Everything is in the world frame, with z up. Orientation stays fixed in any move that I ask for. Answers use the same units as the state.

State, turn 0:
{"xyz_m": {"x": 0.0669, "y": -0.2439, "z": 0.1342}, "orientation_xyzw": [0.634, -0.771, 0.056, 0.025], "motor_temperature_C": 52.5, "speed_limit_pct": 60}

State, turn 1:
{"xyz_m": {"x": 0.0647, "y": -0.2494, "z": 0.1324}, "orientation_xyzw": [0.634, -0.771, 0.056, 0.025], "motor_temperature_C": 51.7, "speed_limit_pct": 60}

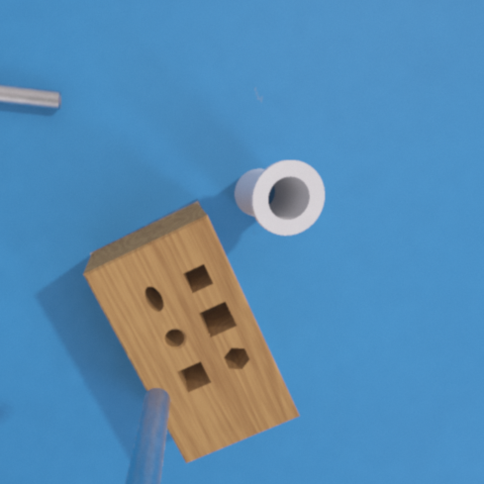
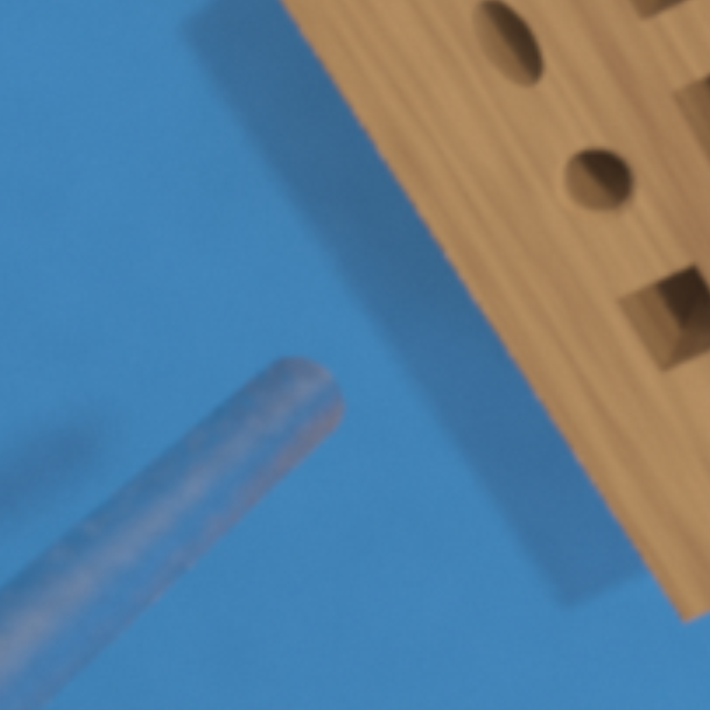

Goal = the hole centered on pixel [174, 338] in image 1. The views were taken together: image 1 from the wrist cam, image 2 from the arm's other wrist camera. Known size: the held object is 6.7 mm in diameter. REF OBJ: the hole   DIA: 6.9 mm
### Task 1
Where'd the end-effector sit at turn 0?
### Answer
{"x": 0.0669, "y": -0.2439, "z": 0.1342}
